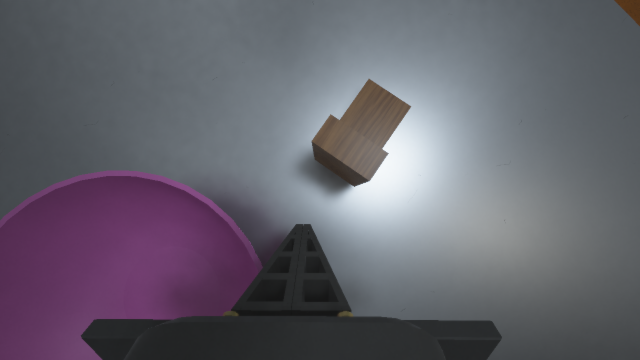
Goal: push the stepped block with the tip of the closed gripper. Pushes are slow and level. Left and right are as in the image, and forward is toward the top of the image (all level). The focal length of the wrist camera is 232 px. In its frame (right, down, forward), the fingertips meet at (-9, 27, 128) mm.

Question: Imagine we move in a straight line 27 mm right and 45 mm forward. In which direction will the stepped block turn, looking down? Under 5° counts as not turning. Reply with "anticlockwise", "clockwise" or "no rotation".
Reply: no rotation

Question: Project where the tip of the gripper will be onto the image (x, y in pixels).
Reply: (351, 148)

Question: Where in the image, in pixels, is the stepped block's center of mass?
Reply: (355, 142)

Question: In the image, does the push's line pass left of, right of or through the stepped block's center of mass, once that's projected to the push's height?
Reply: Through it

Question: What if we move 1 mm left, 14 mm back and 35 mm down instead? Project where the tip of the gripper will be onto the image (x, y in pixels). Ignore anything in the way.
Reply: (305, 243)

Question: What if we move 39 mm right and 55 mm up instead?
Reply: (413, 252)

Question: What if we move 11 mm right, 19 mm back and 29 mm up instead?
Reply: (322, 284)

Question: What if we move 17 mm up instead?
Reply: (300, 233)
